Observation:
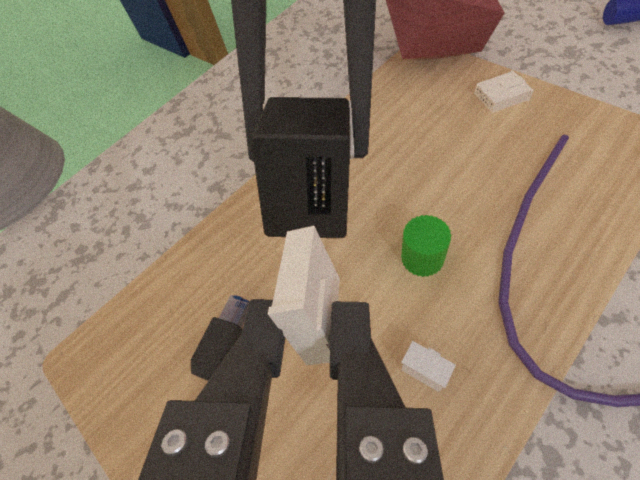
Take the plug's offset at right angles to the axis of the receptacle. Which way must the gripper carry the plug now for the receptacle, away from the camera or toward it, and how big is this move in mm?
Toward the camera, 6.2 mm.
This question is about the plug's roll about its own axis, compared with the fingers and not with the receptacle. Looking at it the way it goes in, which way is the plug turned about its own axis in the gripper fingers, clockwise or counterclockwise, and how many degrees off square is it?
19° counterclockwise
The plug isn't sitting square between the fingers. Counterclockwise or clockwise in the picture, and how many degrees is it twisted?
Counterclockwise, 19°
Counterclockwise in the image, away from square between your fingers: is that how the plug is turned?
Yes
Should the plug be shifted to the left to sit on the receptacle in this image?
Yes
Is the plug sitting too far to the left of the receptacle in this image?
No
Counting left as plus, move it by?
0.7 mm
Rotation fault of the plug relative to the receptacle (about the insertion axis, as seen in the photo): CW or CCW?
CCW
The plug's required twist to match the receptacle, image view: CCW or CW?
CW
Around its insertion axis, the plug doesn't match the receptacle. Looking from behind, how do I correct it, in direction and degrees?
Clockwise by 19°
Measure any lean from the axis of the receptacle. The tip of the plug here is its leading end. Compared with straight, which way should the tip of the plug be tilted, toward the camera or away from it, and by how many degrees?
Away from the camera, 4°
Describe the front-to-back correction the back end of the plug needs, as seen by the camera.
Leaning toward the camera
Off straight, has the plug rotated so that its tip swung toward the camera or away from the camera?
Toward the camera
